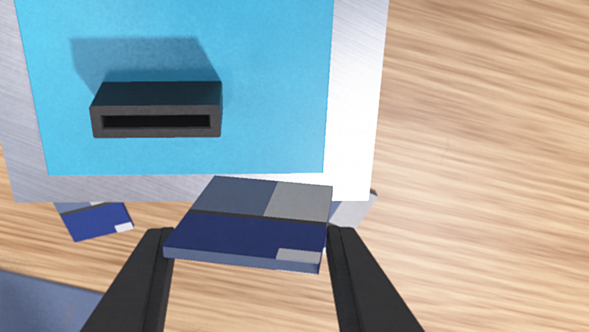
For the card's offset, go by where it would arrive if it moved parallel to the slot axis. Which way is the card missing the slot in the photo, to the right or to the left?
It's missing it to the right.
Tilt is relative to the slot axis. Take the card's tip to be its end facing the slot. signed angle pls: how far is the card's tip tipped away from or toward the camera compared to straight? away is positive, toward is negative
+11°
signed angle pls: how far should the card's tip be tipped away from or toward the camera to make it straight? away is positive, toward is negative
-11°
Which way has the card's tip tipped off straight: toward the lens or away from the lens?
Away from the lens, by 11°.
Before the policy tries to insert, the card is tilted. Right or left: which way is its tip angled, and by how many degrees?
Right, 13 degrees
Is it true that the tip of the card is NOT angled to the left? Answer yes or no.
yes
